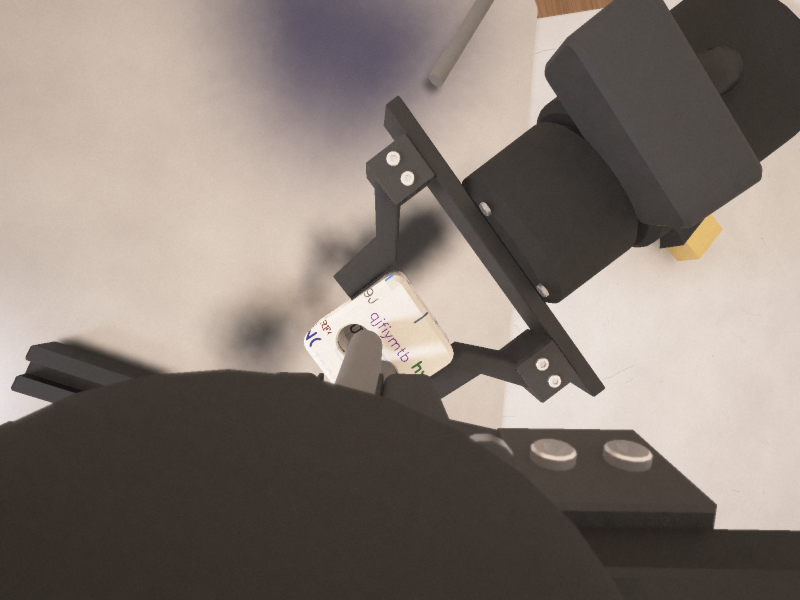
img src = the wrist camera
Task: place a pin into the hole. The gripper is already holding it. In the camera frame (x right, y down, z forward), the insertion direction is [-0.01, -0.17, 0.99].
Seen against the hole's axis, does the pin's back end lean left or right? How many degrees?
right, 1 deg
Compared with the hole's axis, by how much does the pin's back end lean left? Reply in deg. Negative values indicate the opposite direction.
-1
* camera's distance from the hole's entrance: 16.0 cm
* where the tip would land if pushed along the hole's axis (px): [367, 340]
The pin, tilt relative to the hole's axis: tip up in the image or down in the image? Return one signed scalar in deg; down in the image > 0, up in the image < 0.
0
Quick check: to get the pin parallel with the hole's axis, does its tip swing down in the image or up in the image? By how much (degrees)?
0 deg
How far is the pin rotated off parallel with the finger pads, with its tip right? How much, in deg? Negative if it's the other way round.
-2
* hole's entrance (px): [354, 340]
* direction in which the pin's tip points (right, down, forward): [-0.03, -0.17, 0.99]
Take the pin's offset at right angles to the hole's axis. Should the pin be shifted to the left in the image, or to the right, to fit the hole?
It should be shifted to the left.
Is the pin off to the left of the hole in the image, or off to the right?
It's off to the right.
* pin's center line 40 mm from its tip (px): [357, 386]
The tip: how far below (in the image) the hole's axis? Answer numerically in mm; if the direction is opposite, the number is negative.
-0.3
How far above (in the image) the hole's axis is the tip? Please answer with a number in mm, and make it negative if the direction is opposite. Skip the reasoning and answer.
0.3
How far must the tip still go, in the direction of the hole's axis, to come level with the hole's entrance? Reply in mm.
Unclear when looking along the axis: about 0 to 11 mm. A look from the side would help.
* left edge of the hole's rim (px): [337, 340]
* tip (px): [365, 346]
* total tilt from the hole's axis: 1 deg
